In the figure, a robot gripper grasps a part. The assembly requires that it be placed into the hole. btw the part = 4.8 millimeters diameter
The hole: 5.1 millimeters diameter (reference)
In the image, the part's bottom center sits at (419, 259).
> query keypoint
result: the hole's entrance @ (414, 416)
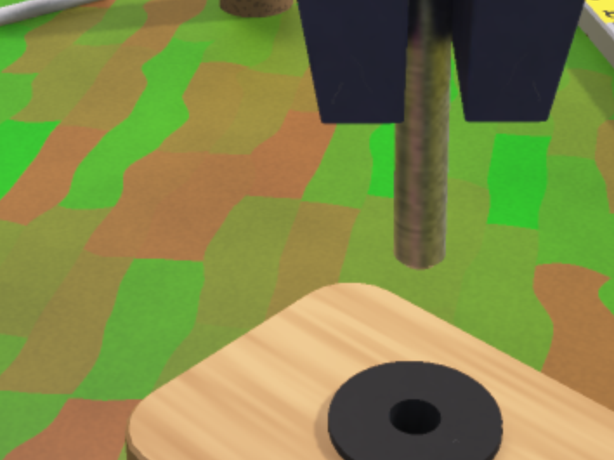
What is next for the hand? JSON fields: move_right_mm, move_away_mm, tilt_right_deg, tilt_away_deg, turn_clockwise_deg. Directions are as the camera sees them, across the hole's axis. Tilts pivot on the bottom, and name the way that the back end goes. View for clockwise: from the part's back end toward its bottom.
{"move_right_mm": -0.1, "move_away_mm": 0.0, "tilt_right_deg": 0, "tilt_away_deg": 0, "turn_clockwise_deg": 0}

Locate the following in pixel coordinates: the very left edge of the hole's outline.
(388, 415)

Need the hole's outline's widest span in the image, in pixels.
52 px

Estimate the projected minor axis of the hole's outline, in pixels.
35 px

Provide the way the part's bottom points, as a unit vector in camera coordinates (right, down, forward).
[0.02, 0.93, 0.37]

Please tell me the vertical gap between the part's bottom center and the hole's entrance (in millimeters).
18.1 mm

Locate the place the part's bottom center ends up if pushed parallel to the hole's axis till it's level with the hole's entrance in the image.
(415, 416)

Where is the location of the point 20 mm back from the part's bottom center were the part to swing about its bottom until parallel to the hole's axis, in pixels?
(423, 65)

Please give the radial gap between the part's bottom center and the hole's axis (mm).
0.1 mm
